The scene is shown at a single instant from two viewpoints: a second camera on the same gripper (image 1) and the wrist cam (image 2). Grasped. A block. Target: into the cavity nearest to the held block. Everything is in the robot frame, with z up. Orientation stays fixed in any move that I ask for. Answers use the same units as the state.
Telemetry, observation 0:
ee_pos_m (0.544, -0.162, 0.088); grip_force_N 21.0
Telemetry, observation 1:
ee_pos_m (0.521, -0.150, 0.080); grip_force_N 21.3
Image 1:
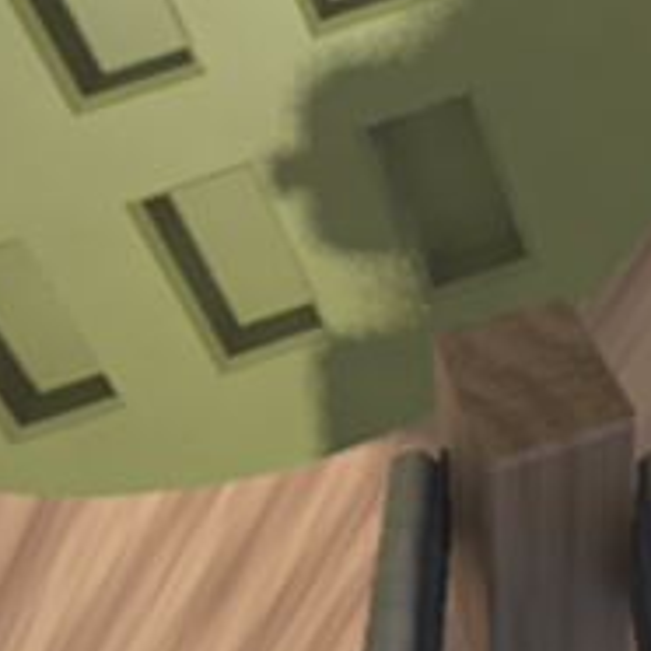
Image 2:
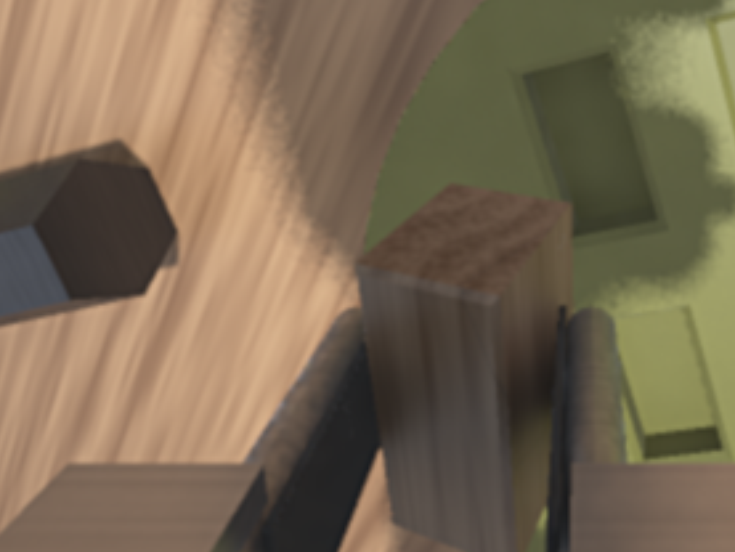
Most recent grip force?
21.3 N

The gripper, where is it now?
(0.521, -0.150, 0.080)

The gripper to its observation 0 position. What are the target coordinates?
(0.544, -0.162, 0.088)
